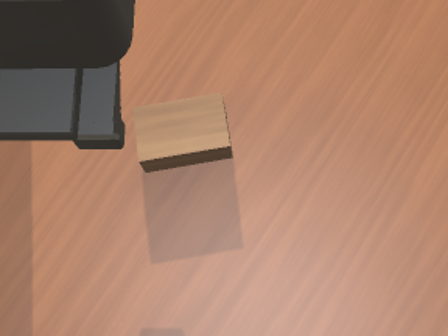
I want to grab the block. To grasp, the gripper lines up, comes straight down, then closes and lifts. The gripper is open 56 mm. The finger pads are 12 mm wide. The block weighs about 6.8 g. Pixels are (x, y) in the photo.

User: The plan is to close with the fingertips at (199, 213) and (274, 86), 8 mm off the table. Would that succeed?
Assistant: No.
